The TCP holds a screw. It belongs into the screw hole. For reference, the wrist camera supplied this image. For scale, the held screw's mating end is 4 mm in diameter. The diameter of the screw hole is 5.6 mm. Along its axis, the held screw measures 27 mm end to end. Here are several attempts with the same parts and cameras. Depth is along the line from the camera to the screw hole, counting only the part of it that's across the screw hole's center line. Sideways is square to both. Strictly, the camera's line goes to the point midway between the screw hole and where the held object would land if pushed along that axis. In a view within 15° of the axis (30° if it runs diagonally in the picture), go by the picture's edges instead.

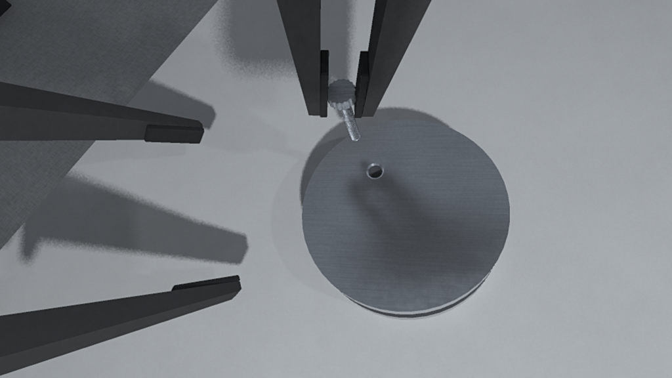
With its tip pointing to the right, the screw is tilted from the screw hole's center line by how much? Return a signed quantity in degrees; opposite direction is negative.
0
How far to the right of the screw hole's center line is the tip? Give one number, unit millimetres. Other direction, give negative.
-3
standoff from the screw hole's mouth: 11 mm

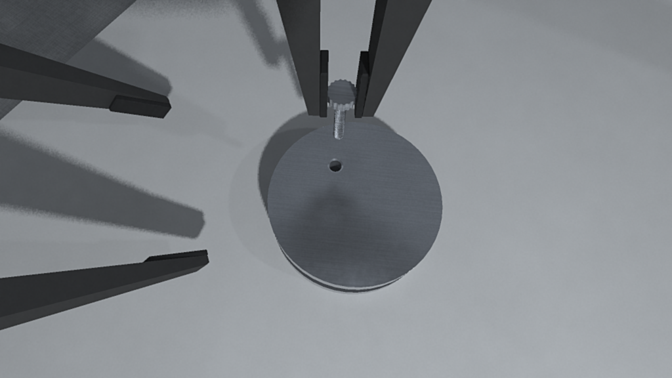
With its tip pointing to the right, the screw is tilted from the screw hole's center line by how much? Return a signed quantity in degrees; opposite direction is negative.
0
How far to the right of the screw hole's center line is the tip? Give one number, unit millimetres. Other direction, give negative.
0
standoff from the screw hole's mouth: 27 mm

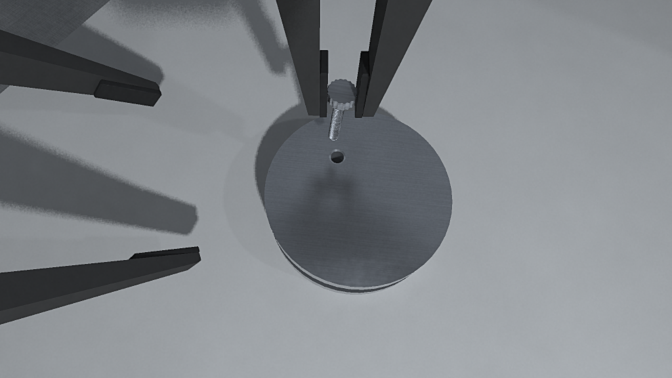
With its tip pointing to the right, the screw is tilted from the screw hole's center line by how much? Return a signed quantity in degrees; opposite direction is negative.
-4
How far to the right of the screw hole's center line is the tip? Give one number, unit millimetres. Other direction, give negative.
-2
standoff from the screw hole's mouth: 16 mm

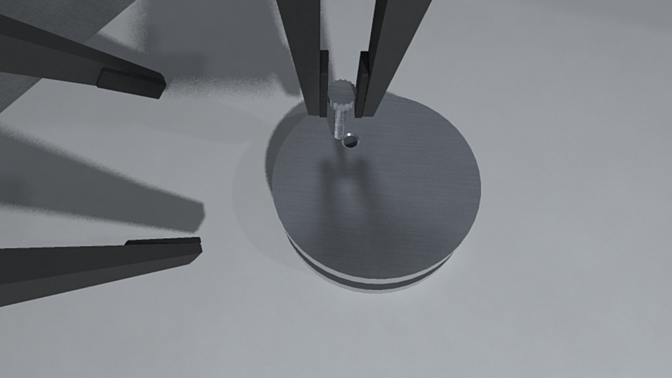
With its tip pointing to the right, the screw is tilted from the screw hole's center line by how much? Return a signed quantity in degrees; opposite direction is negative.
-4
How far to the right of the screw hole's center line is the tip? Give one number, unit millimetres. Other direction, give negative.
-5
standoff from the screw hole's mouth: 2 mm

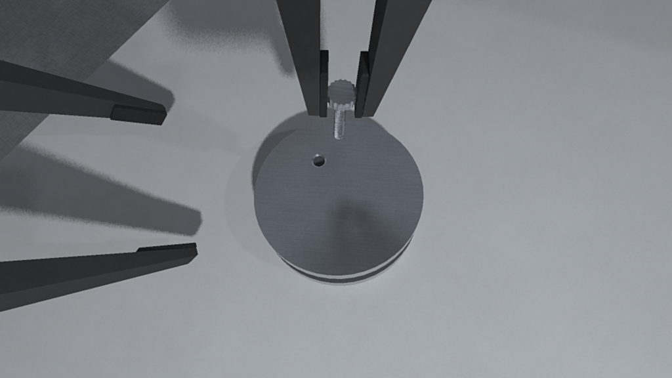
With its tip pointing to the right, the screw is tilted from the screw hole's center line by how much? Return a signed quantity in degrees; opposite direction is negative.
-5
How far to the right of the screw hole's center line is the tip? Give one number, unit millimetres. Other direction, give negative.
10
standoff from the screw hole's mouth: 32 mm

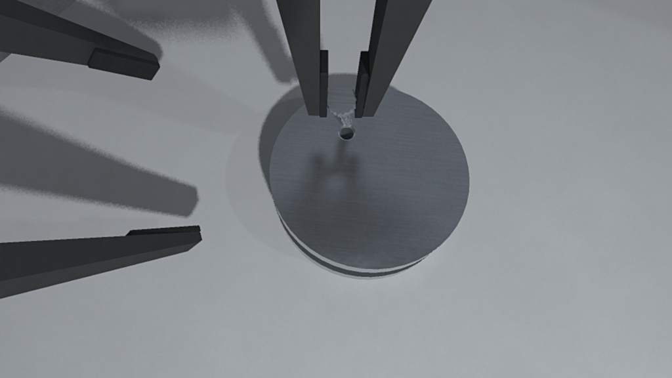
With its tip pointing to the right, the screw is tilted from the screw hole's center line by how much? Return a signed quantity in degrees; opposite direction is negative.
6
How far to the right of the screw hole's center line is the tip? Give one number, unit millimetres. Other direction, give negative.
0
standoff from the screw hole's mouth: 4 mm

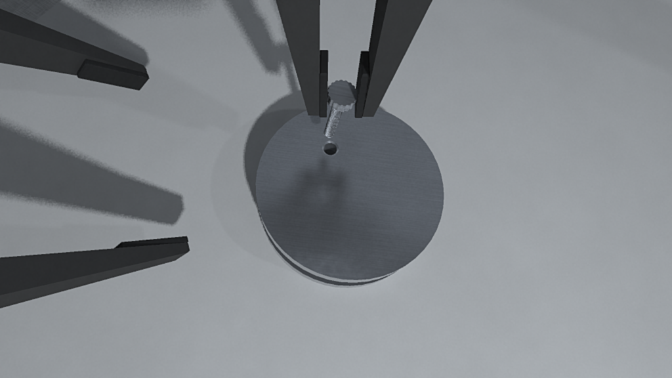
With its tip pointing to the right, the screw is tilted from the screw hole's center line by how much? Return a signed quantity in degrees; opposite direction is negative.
-4
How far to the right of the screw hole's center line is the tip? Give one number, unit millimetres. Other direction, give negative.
-2
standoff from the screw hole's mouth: 13 mm

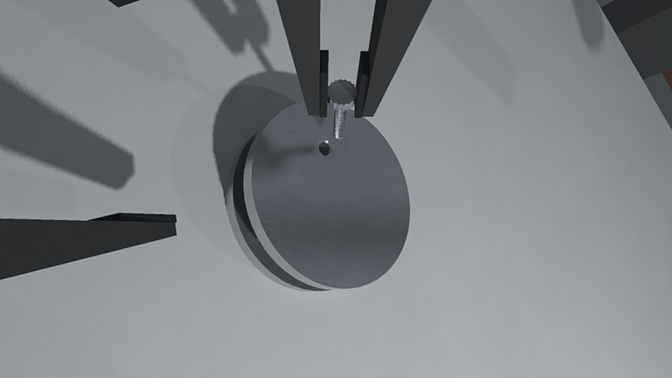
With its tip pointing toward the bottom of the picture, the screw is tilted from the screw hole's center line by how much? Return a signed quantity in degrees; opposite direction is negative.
23
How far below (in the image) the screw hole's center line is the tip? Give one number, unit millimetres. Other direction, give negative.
-2
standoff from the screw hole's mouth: 8 mm
